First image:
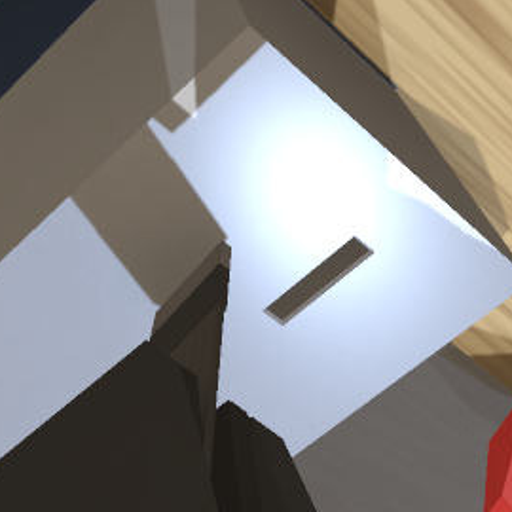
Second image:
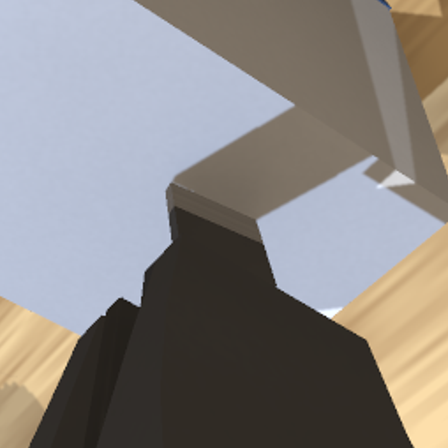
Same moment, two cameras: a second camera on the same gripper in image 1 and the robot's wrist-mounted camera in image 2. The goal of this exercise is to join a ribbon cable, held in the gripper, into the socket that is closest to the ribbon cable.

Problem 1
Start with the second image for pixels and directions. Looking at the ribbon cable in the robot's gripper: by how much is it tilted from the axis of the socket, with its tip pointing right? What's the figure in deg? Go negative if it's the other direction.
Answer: -8
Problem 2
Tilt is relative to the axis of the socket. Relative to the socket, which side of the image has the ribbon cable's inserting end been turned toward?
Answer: Left
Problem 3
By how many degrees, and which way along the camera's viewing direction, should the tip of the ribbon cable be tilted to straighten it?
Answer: 12° toward the camera
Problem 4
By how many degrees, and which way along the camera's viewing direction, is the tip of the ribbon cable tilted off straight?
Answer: 12° away from the camera
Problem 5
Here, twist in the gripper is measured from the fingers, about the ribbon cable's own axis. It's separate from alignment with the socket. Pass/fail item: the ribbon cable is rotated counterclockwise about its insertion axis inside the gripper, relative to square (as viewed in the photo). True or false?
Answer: True
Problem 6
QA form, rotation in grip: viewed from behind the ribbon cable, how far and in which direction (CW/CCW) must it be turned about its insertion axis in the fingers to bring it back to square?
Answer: 7° CW
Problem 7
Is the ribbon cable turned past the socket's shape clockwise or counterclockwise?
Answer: counterclockwise
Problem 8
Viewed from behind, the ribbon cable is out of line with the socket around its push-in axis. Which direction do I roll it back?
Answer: Clockwise
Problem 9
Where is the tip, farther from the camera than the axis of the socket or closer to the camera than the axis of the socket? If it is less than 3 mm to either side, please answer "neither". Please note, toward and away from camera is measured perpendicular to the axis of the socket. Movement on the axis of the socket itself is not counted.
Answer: closer
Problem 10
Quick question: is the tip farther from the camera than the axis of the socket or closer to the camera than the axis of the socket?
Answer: closer
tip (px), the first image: (193, 280)
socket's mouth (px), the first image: (317, 281)
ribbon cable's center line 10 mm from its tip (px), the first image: (182, 346)
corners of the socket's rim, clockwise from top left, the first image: (266, 310), (354, 239), (370, 252), (282, 322)
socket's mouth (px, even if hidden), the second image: (211, 284)
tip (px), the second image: (211, 205)
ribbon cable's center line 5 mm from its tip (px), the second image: (218, 236)
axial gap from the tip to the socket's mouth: 0.7 mm
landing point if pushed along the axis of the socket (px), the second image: (211, 200)
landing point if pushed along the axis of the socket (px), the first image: (192, 275)
